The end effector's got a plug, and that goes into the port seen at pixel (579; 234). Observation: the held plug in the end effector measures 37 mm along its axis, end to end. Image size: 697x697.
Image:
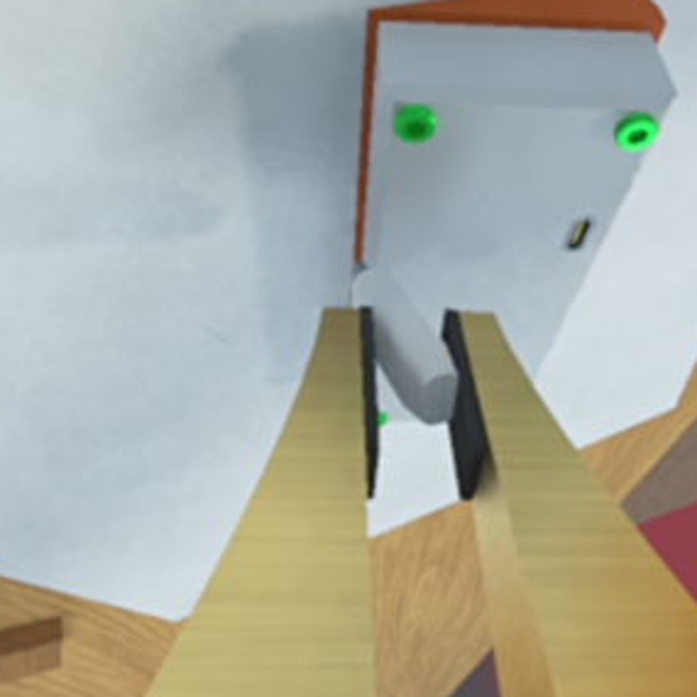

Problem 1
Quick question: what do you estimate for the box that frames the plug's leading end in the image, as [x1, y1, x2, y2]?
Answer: [352, 259, 364, 296]

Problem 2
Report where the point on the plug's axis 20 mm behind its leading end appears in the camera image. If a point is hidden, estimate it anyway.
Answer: (397, 337)

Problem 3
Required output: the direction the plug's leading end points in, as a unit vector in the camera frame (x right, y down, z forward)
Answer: [-0.36, -0.46, 0.81]

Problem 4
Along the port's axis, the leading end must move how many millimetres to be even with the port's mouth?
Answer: 4 mm

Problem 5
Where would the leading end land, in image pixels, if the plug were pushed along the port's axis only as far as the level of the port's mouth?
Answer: (358, 263)

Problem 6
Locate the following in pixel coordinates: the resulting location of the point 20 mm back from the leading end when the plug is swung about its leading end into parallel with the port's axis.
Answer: (358, 371)

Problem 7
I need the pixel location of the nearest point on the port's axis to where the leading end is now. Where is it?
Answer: (583, 249)

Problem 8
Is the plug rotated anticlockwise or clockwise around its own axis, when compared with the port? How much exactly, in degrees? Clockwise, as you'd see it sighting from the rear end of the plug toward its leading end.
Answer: clockwise, 1°

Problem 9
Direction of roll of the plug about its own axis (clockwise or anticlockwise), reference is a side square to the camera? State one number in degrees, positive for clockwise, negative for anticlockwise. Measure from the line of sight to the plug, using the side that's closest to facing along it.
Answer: 28

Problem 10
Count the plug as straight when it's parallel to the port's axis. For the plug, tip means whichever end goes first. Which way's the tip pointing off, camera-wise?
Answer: Away from the camera.
